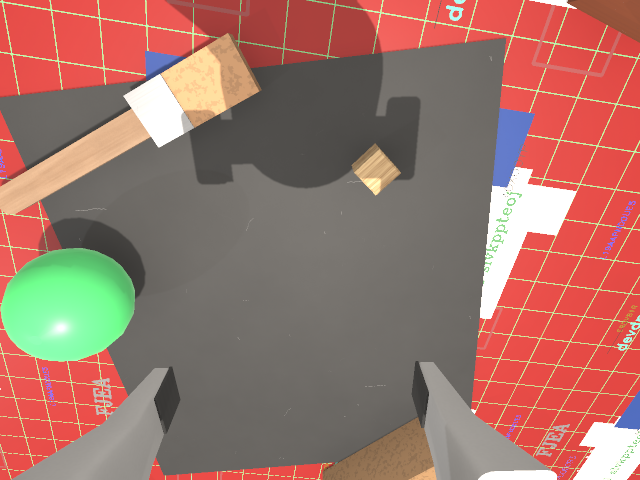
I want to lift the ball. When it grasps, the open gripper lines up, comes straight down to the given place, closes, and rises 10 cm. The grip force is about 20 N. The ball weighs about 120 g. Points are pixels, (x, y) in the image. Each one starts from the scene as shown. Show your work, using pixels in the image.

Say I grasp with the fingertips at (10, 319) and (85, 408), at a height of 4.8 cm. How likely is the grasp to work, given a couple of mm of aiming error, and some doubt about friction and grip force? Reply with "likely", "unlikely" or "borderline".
Way in: a finger hits the ball at (6, 328).
Answer: unlikely

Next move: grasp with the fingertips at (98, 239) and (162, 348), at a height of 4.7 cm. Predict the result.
Way in: clear.
Between the pads: nothing. They close 0.4 cm to the side of it.
Answer: The fingers miss it, and close on air.
